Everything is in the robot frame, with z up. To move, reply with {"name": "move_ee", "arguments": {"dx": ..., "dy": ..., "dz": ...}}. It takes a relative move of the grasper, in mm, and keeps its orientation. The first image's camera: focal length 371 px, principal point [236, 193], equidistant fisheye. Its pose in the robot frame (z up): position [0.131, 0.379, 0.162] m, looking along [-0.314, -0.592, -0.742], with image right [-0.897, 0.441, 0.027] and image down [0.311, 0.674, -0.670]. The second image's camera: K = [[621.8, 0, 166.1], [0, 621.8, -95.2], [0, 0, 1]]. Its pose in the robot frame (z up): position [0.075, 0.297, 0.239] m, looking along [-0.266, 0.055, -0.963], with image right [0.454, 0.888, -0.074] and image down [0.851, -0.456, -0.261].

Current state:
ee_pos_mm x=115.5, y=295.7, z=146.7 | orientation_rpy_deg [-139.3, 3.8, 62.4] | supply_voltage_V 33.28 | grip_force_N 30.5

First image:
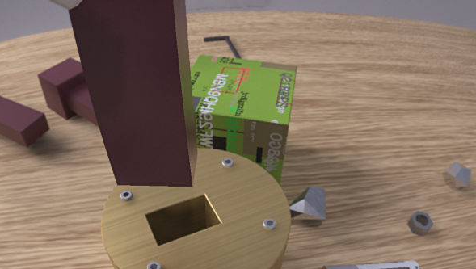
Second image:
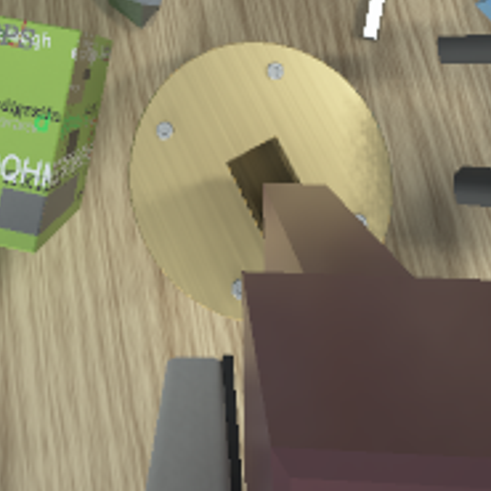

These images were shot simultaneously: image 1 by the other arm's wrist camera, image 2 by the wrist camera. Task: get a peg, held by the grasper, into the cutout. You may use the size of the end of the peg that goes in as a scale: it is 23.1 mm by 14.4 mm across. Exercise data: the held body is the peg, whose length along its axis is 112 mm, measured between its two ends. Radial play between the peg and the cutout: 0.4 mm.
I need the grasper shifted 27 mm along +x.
{"name": "move_ee", "arguments": {"dx": 27.0, "dy": 0.0, "dz": 0.0}}
